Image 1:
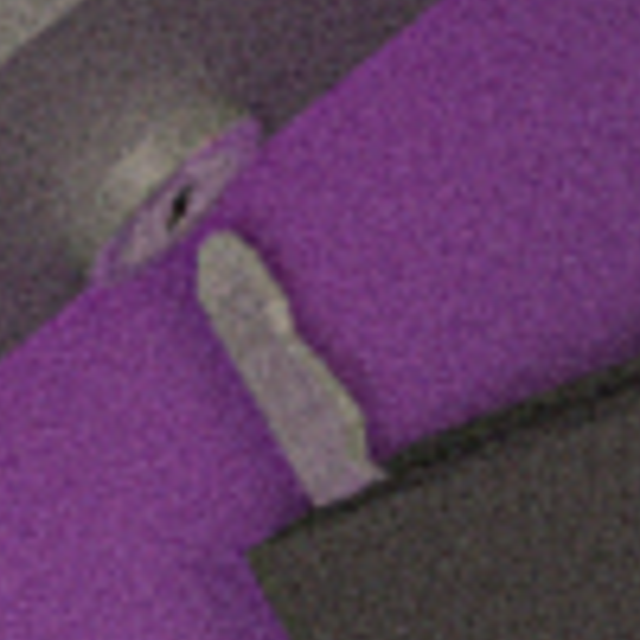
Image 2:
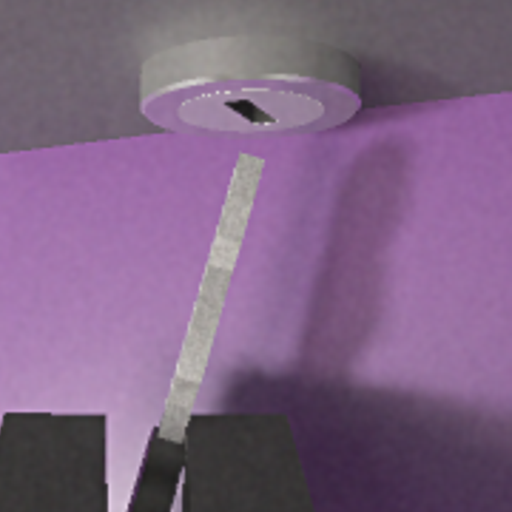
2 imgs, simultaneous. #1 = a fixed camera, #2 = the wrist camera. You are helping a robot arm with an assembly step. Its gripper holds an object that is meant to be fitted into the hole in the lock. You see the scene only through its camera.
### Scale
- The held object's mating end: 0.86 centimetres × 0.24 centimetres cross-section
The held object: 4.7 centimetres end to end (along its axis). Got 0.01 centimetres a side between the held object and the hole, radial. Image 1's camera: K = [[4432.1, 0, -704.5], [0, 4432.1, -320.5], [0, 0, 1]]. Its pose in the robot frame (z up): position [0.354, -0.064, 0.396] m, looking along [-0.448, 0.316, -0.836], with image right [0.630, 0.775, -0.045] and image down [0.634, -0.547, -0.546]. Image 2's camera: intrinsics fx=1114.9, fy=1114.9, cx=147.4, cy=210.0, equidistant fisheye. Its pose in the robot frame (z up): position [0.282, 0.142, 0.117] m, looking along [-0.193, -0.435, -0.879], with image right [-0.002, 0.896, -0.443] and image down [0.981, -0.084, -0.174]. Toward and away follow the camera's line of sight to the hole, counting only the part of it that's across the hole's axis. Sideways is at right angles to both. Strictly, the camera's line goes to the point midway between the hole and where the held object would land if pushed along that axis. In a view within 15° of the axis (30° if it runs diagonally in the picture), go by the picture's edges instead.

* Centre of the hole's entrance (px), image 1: (178, 207)
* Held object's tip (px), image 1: (214, 241)
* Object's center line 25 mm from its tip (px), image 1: (345, 471)
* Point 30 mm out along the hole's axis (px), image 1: (416, 434)
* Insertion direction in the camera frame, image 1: [-0.63, -0.63, 0.45]
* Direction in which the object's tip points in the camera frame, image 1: [-0.36, -0.76, 0.54]
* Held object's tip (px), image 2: (251, 157)
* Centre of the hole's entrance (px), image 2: (250, 111)
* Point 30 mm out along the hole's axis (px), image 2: (254, 419)
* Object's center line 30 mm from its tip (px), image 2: (164, 452)
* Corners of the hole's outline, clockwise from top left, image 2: (221, 101), (246, 98), (278, 121), (254, 124)
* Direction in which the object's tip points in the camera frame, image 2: [0.28, -0.96, 0.06]
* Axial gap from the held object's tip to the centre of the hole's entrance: 4.7 mm
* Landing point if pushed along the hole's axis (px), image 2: (250, 111)
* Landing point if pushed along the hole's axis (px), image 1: (178, 207)
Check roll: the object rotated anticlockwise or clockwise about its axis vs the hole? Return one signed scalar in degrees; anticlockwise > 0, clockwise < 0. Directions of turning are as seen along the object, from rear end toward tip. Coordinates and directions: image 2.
-26
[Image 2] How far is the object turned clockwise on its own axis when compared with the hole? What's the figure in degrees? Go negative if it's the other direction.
26
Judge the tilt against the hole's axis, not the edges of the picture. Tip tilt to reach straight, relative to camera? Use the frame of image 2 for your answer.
6° away from the camera.
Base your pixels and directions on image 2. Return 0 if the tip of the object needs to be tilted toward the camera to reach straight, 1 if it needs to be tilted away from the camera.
1
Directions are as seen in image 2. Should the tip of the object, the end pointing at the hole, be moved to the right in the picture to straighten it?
No
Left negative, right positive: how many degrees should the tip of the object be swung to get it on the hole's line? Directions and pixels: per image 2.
-17°
